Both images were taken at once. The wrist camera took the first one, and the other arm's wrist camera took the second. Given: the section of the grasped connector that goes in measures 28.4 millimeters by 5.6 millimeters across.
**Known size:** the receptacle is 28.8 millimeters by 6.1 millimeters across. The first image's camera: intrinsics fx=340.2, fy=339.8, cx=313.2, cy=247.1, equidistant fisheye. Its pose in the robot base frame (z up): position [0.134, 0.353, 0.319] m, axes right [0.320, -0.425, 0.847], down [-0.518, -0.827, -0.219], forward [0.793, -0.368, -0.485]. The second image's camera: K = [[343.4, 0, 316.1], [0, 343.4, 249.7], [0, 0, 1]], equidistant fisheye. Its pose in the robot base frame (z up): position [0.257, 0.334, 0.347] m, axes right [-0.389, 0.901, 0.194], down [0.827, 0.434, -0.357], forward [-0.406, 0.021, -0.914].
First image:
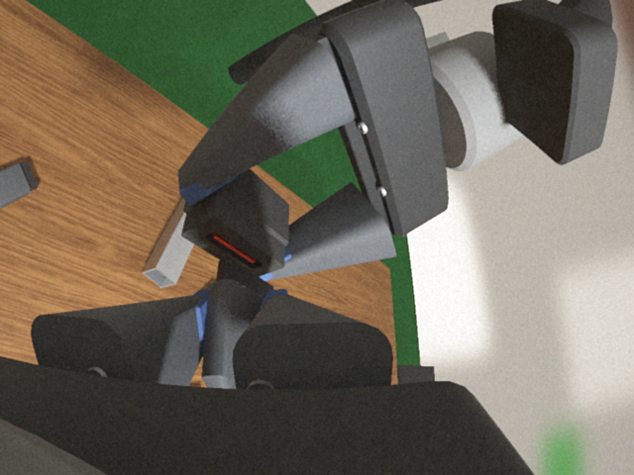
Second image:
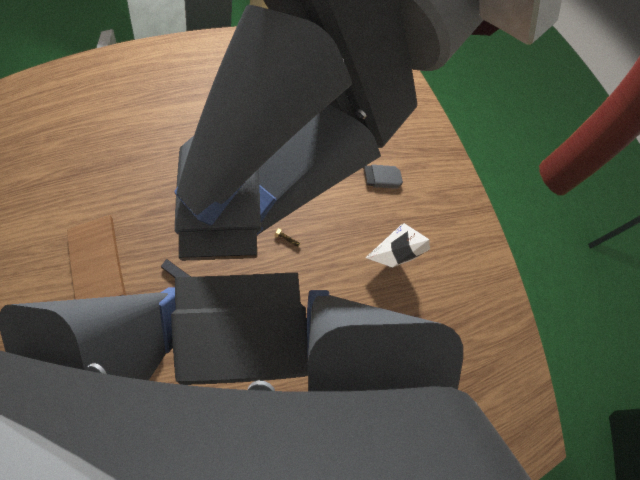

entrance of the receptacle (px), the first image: (235, 252)
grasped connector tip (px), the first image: (247, 274)
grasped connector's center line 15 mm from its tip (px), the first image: (245, 309)
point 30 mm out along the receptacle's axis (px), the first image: (227, 323)
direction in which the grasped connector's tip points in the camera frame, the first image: [-0.04, -0.82, 0.56]
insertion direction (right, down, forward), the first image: [-0.03, -0.83, 0.55]
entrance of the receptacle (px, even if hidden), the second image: (236, 279)
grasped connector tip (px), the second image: (218, 258)
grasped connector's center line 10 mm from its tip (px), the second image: (217, 231)
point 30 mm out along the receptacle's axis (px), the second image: (234, 201)
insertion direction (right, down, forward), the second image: [0.09, 0.97, -0.24]
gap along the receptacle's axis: 8 mm
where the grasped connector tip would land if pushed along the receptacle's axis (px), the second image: (218, 279)
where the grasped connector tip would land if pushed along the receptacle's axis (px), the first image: (248, 257)
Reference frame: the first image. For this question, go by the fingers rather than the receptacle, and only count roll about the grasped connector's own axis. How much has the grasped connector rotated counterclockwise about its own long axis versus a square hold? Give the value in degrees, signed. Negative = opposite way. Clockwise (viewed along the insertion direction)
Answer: 31.0
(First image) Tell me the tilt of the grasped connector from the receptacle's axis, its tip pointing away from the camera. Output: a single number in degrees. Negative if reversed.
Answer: 1.1
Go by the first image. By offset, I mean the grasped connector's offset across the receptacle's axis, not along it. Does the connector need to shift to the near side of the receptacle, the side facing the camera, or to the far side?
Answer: near
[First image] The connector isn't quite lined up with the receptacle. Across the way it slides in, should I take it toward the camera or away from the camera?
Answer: toward
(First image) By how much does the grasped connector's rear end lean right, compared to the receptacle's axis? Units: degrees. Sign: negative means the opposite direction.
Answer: 0.5
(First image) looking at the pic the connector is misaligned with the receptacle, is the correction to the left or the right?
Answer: to the left
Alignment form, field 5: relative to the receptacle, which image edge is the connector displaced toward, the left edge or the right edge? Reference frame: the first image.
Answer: Right edge
